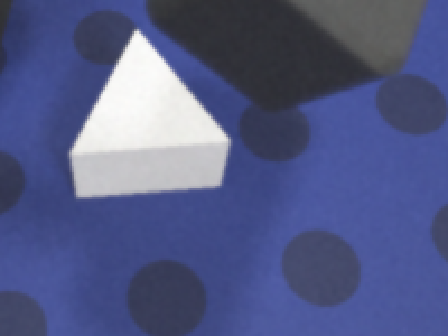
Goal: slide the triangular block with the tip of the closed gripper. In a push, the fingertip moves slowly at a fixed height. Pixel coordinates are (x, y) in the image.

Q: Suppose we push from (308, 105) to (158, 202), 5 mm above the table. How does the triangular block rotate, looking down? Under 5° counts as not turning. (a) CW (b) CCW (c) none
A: a
